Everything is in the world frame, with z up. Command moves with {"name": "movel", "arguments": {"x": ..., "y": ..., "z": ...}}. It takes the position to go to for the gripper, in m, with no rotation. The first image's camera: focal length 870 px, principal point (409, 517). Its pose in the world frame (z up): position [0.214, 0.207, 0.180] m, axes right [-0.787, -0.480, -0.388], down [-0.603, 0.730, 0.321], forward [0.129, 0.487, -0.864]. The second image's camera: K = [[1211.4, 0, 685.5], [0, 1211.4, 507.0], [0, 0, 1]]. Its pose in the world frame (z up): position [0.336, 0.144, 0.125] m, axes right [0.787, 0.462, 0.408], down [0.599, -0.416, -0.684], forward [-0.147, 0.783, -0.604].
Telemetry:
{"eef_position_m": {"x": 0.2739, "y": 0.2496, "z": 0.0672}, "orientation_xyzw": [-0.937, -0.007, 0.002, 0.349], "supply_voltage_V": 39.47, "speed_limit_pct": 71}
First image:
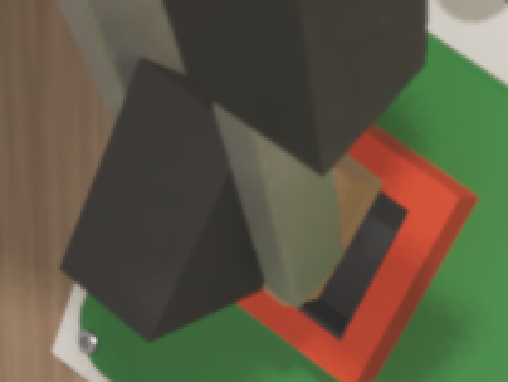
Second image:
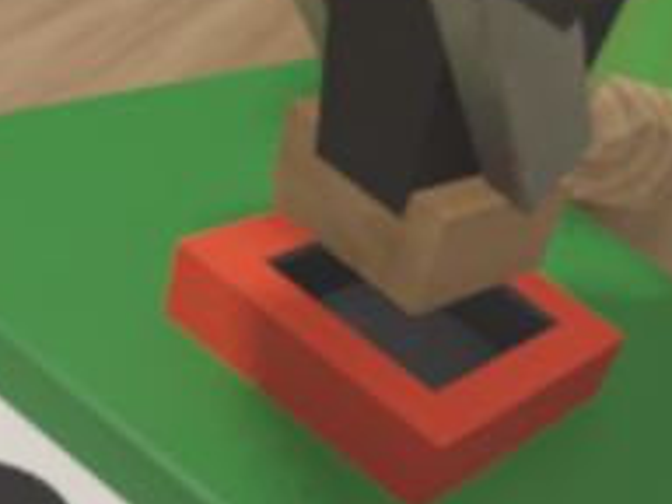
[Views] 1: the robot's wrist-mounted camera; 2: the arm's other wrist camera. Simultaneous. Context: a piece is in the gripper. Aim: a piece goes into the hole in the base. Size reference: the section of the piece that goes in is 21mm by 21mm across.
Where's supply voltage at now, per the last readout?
39.47 V
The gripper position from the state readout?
{"x": 0.2739, "y": 0.2496, "z": 0.0672}
